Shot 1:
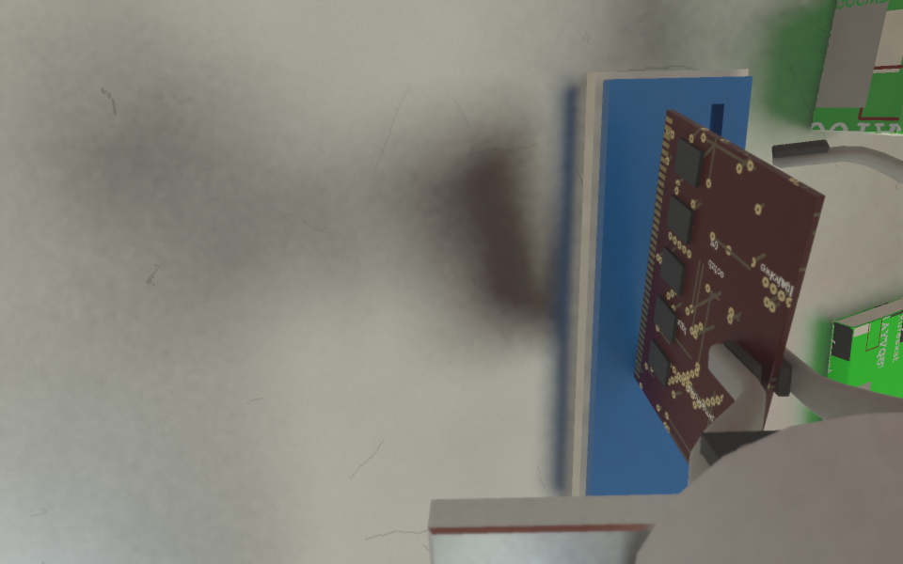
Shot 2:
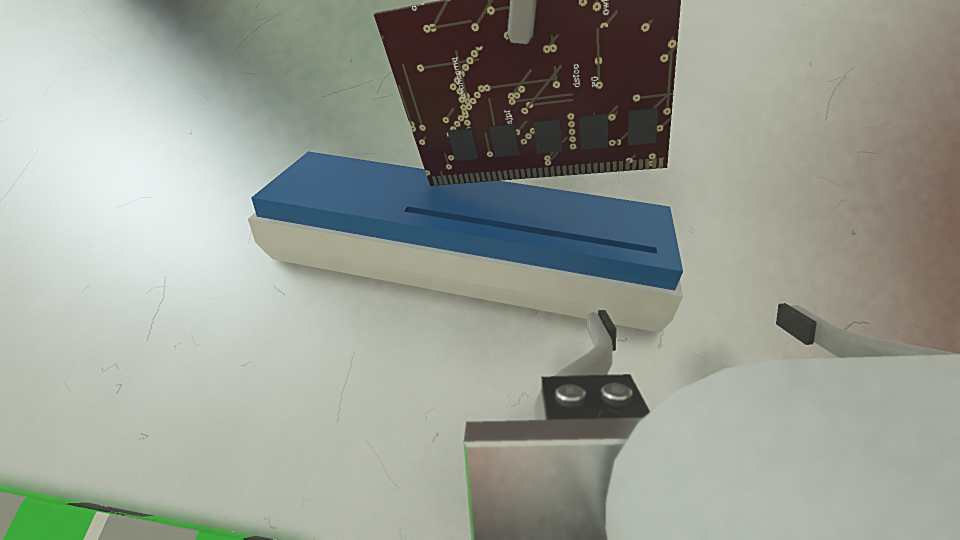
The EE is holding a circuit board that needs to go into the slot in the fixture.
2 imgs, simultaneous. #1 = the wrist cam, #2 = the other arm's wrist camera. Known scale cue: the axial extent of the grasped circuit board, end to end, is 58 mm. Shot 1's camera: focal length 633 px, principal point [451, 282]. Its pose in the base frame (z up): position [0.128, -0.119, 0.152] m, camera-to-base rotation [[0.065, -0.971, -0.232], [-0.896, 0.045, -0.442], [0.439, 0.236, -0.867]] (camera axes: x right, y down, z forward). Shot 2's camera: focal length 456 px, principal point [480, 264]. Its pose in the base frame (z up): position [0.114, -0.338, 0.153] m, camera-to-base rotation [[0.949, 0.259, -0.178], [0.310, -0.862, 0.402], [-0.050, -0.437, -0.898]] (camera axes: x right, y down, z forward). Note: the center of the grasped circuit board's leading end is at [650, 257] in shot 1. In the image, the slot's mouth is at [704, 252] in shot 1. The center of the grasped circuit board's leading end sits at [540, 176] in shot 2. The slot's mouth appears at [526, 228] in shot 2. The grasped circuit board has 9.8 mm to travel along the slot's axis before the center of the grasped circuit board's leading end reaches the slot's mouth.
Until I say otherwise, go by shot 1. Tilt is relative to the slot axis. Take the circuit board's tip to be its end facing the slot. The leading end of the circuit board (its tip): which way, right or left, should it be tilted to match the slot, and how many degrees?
Right, 7°

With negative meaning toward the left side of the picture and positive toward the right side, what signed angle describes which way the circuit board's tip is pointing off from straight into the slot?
-7°

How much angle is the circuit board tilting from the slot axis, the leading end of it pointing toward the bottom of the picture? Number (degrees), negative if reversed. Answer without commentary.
-13

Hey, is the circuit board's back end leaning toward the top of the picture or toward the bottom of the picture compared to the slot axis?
down

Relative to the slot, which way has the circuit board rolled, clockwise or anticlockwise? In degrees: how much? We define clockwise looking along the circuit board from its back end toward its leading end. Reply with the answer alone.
2° anticlockwise

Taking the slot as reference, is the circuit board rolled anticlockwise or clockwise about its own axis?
anticlockwise

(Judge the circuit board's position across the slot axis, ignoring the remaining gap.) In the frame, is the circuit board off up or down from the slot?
up

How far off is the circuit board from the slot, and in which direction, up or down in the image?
0.8 mm up

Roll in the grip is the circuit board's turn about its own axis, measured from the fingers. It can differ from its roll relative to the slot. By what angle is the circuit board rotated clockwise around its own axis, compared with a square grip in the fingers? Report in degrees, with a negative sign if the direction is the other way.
1

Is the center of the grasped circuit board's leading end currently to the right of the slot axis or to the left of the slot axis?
left

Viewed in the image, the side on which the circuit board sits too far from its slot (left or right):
Left
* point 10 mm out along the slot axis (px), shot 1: [718, 260]
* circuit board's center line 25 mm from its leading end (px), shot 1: [693, 304]
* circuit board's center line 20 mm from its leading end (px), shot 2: [533, 122]
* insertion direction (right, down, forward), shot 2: [-0.05, 0.78, 0.62]
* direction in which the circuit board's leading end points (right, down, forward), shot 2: [0.20, 0.72, 0.67]
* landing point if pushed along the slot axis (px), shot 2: [537, 201]
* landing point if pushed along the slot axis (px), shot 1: [640, 249]

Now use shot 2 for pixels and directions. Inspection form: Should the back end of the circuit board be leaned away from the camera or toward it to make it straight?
The back end should be leaned 6° away from the camera.

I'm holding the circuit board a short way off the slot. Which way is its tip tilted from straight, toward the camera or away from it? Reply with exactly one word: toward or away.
away
